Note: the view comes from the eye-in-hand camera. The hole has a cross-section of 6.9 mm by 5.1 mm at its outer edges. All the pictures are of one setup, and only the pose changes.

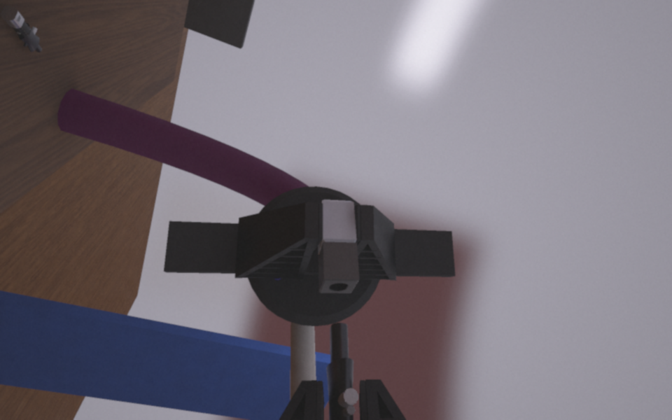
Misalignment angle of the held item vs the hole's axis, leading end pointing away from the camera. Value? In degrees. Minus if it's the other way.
4
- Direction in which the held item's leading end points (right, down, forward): [-0.02, -0.83, 0.55]

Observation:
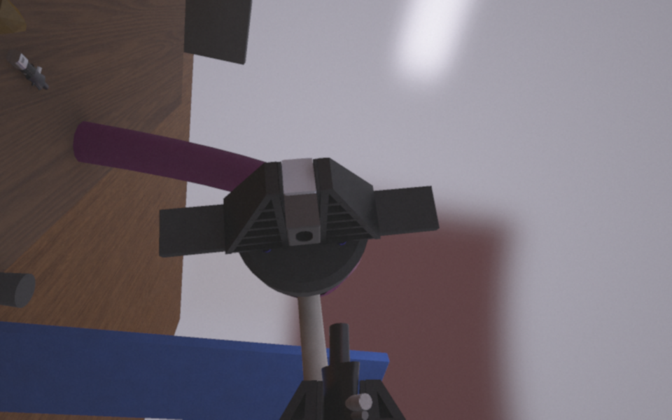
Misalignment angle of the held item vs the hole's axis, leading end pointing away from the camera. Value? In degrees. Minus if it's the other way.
-1
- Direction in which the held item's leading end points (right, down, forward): [-0.01, -0.87, 0.49]

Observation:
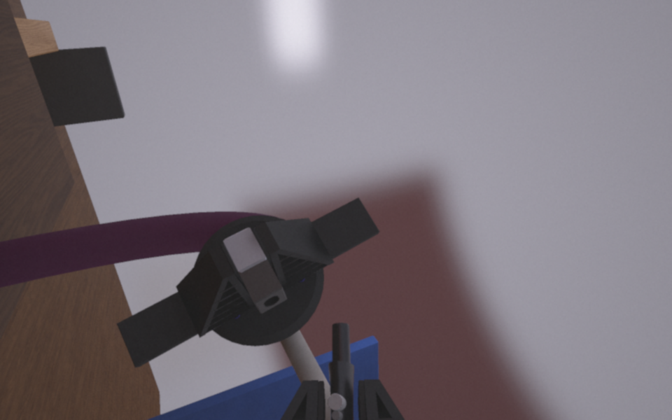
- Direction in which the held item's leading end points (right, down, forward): [-0.01, -0.87, 0.49]

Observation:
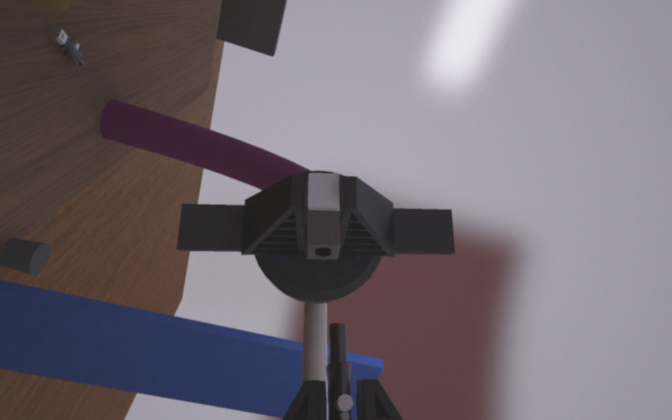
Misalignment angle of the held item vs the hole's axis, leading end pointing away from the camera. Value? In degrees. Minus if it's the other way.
-2
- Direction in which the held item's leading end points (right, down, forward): [-0.03, -0.88, 0.48]

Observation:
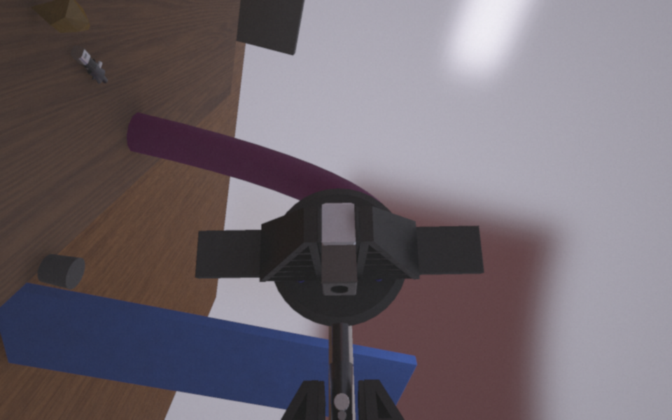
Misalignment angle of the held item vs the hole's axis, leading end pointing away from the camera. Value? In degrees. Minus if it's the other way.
0
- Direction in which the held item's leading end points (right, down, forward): [-0.01, -0.87, 0.49]

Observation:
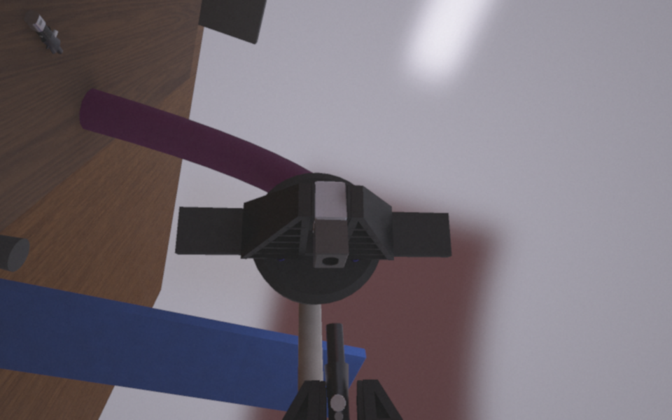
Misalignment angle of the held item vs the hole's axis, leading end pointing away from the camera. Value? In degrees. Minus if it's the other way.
0
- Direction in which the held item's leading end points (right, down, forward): [-0.05, -0.88, 0.47]

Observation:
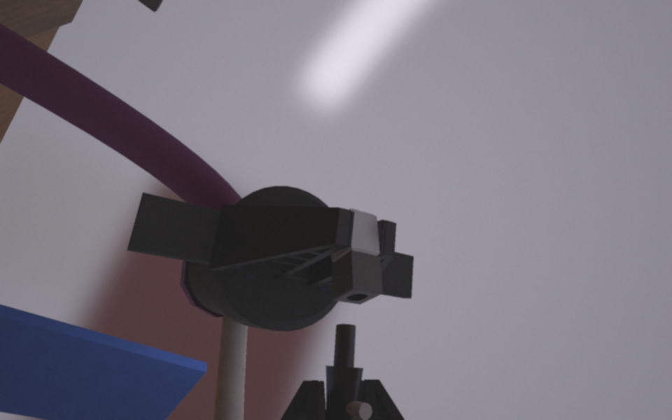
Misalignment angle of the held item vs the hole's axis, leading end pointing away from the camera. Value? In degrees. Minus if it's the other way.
-8
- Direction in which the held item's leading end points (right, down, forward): [0.07, -0.92, 0.37]

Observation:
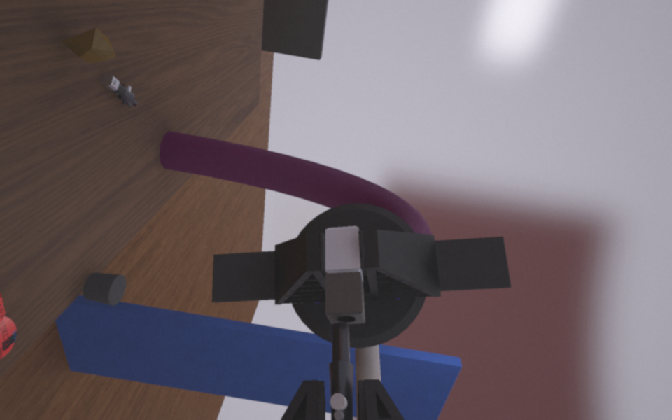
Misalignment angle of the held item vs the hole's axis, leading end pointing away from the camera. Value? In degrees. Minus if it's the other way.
0
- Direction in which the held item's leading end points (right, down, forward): [-0.01, -0.87, 0.49]
